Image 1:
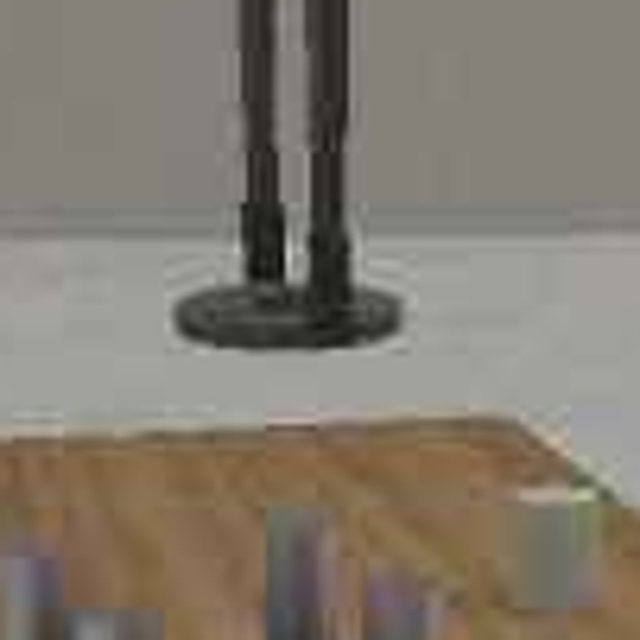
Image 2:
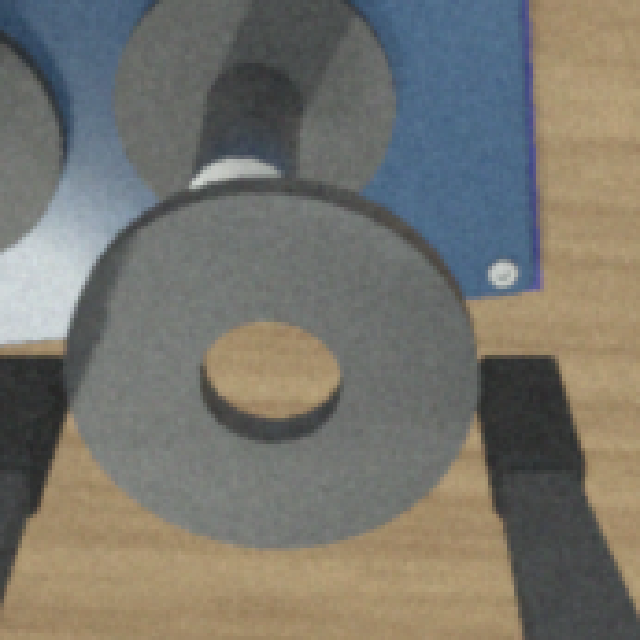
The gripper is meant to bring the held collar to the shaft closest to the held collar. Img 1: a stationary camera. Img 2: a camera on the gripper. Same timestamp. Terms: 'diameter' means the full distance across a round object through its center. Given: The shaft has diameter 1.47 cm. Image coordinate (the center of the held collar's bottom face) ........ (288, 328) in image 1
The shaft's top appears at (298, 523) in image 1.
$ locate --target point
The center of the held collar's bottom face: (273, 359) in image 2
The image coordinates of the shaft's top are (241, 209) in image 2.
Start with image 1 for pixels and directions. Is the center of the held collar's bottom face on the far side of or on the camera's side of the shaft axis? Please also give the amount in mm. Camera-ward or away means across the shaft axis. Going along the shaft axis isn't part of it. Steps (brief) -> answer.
Image 1: leading end at (288, 328), shaft at (298, 523)
Image 2: leading end at (273, 359), shaft at (241, 209)
Let g be the gap along the axis, d the offset away from image 1's camera, and s the offset to the right in image 1
s ≈ -1.3 mm
In image 1 it looks 38.1 mm out along the axis: 0.97 g + 0.23 d = 38.1
In image 2 it looks 5.6 mm across the axis (right is positive): 1.0 d - 0.1 s = 5.6
Solving: g = 38.0 mm, d = 5.5 mm
=> far side, 5.5 mm

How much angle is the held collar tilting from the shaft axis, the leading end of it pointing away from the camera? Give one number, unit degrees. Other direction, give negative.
2
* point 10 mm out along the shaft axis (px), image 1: (297, 473)
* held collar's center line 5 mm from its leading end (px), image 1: (288, 303)
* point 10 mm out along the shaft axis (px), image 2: (236, 243)
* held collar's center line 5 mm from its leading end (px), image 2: (270, 384)
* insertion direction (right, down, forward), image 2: [0.00, -0.47, 0.88]
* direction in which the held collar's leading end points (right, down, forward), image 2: [0.04, -0.46, 0.89]
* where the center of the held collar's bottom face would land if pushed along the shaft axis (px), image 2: (283, 210)
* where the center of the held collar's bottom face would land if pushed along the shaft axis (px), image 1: (291, 516)

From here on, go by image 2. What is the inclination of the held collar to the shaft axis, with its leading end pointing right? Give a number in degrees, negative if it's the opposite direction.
2
